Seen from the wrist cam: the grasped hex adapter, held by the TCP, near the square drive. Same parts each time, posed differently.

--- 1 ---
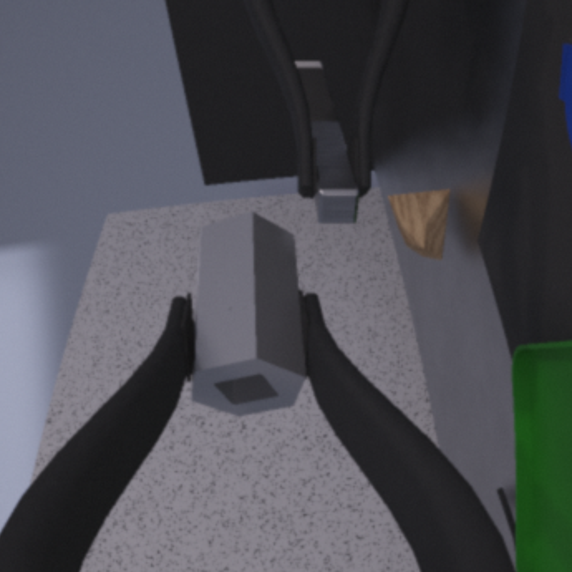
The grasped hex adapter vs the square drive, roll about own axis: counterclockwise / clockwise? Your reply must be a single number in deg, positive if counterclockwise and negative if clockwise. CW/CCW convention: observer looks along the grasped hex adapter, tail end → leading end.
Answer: 20
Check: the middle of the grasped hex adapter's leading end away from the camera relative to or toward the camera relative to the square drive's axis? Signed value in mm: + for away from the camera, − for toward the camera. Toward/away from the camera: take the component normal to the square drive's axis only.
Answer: 3.0
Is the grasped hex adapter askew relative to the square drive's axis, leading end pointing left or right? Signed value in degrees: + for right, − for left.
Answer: 0
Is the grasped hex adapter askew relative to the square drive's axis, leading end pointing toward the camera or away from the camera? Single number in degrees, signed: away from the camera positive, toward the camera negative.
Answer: -12
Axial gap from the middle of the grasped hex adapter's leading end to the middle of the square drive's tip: 12.4 mm

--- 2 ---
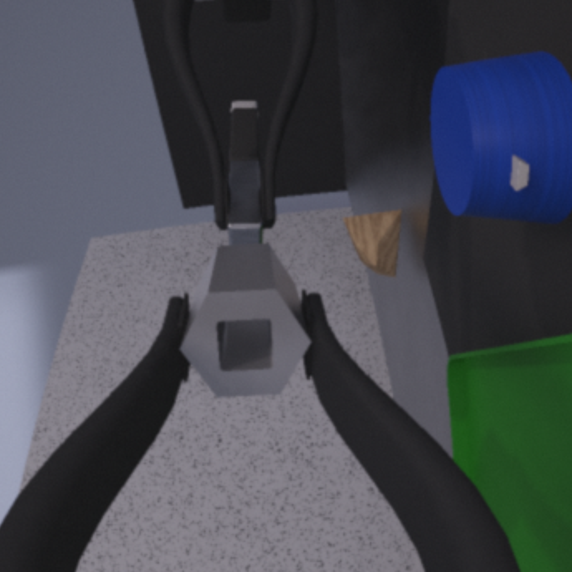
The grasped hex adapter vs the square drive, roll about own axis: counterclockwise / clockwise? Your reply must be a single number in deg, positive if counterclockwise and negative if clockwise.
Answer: 1
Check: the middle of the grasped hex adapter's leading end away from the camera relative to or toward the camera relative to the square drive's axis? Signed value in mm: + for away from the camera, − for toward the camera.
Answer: -4.3
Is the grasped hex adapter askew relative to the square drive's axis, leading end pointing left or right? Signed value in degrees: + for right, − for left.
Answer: 0
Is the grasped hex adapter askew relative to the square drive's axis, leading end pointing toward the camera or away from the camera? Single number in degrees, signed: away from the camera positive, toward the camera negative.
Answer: 21
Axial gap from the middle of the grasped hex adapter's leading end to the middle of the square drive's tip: 33.3 mm

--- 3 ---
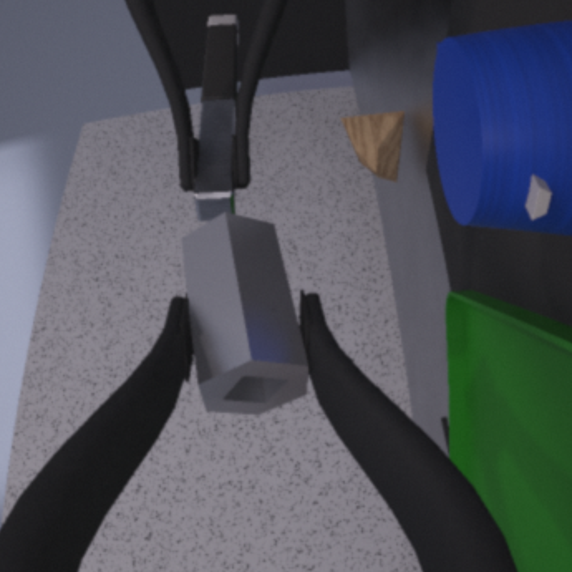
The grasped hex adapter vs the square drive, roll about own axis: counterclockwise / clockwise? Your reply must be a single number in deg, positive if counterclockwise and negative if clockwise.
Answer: -29
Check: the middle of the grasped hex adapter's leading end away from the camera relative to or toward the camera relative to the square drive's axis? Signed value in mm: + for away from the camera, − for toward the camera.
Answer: -1.2
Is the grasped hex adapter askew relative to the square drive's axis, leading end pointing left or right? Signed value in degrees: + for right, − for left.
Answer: -8
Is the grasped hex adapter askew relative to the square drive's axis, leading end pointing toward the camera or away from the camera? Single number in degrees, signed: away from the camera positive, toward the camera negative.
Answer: -1
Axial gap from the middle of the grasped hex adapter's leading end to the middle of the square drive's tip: 17.7 mm

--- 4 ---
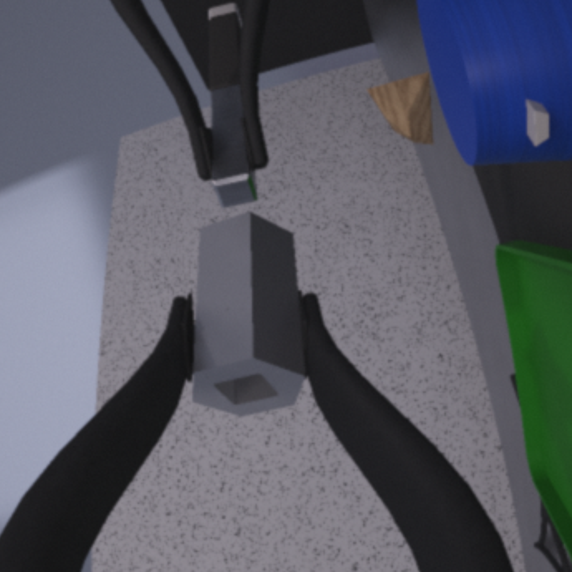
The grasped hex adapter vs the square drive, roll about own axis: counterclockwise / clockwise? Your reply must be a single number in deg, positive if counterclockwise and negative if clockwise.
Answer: 11
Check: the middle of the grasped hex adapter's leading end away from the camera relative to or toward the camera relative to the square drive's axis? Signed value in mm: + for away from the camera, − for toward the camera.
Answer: 2.5
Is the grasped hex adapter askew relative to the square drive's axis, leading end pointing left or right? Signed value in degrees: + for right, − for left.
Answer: 2
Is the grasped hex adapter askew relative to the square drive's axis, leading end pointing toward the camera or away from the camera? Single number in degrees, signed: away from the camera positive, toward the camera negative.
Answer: 0
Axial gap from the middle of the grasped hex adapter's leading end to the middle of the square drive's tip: 21.6 mm

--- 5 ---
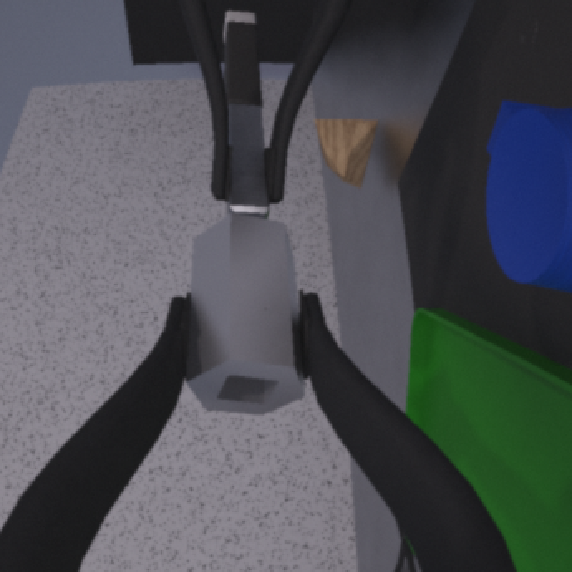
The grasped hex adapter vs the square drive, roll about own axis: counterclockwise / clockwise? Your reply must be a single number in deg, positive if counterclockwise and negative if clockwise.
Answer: -9
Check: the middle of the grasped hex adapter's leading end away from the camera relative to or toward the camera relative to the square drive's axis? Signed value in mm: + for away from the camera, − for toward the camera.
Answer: -2.4
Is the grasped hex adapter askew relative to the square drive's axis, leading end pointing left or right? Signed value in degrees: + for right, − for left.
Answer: 1
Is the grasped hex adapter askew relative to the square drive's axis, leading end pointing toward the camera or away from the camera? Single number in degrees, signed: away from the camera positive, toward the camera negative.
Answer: 2
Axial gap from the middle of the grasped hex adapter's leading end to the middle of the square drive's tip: 12.4 mm

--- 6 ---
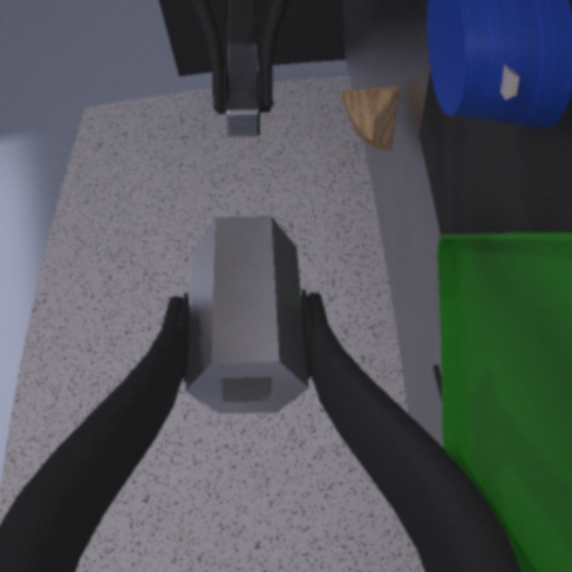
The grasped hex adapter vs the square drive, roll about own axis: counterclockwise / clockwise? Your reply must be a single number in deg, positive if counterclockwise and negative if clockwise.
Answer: 0
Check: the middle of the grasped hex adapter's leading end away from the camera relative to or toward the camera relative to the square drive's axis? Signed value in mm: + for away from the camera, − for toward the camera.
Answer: 0.0
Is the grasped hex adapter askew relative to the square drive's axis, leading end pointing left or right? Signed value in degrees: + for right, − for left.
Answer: 0
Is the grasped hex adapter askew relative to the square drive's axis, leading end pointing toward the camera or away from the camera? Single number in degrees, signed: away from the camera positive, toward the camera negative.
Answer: 0
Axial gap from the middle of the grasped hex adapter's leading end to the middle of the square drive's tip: 63.5 mm

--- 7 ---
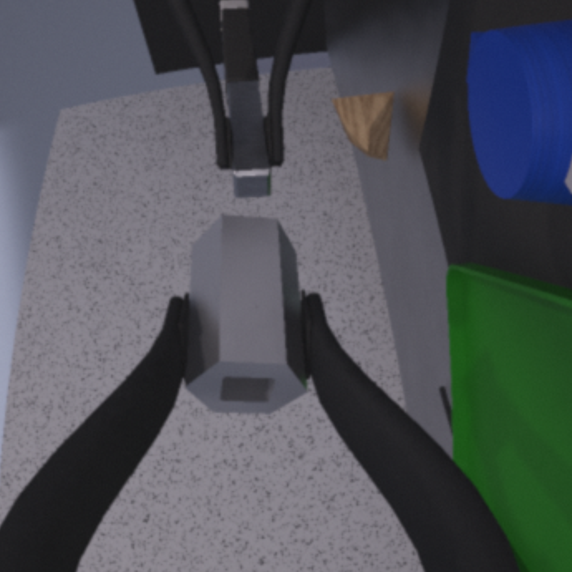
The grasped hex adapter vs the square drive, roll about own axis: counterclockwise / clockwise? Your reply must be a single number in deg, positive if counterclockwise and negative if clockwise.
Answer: -8
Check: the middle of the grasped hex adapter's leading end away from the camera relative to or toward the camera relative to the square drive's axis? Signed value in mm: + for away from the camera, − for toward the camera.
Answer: -1.4
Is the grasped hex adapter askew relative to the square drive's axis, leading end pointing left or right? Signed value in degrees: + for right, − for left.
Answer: 3
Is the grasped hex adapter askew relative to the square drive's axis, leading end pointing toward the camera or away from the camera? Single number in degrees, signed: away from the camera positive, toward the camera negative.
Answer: 2
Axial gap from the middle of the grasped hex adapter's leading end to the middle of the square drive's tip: 27.9 mm

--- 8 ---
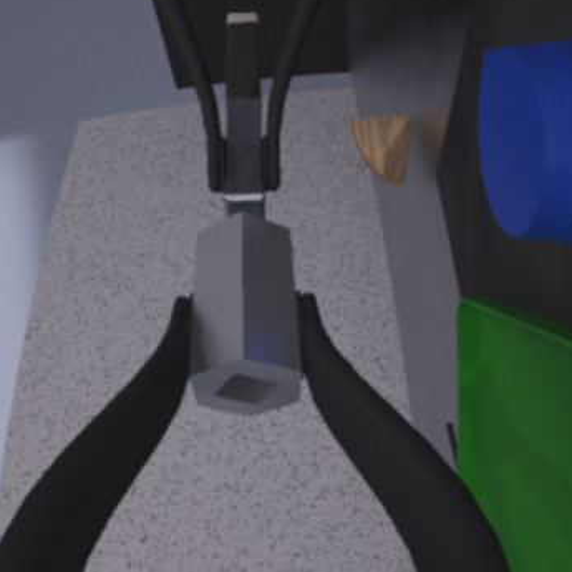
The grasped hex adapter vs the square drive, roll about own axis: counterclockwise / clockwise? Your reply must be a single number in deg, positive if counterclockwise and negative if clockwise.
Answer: -29
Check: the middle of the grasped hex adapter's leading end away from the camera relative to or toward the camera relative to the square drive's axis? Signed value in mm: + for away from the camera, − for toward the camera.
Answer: 2.8
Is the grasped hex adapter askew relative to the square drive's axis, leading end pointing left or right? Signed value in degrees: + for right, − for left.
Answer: 0
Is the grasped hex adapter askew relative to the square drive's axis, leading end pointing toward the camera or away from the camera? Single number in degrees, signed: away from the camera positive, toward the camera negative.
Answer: 0
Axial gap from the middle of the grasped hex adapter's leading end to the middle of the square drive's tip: 12.7 mm
